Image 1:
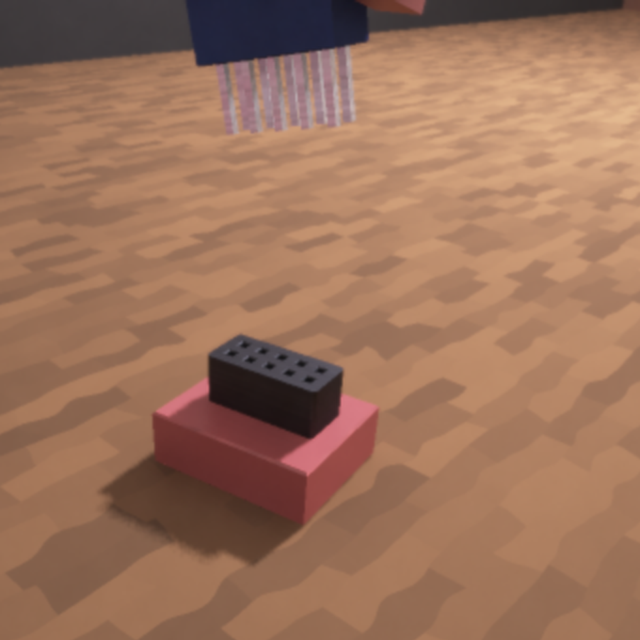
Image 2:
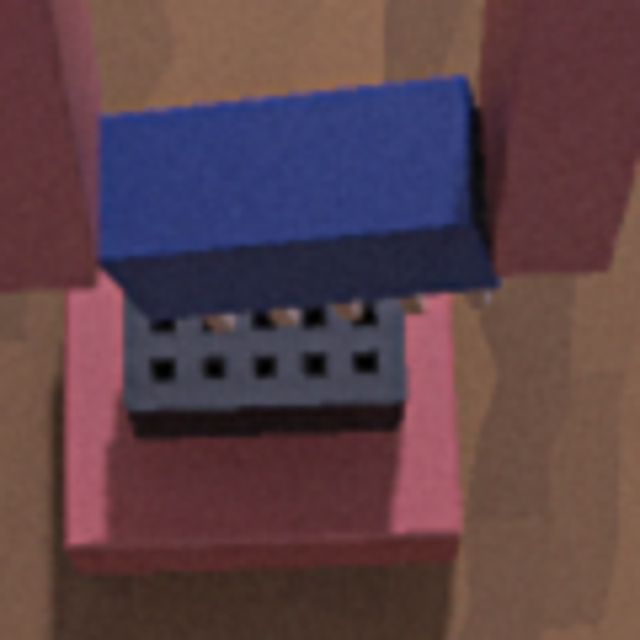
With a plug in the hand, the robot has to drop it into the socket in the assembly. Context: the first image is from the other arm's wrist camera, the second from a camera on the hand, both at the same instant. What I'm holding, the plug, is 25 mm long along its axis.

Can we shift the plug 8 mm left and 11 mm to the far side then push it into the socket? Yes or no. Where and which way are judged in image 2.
No. Swing the plug's upper end 11.7 degrees right, pivoting on its lower end. Then make that move, and slide it straight in.
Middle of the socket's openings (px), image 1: (275, 361)
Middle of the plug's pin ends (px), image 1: (289, 128)
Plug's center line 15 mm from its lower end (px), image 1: (277, 27)
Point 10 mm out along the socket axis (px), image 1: (276, 319)
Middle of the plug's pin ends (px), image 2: (350, 279)
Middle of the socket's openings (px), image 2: (264, 342)
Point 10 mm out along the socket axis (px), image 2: (262, 312)
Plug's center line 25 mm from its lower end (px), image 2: (280, 170)
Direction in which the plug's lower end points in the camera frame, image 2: [0.20, 0.31, 0.93]
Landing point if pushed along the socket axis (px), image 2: (344, 441)
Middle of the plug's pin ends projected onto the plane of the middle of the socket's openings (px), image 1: (278, 391)
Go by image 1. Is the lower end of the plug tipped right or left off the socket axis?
Right
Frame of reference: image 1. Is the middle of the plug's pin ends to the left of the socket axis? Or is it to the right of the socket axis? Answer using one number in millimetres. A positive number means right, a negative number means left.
1
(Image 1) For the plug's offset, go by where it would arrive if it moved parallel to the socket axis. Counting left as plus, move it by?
1 mm
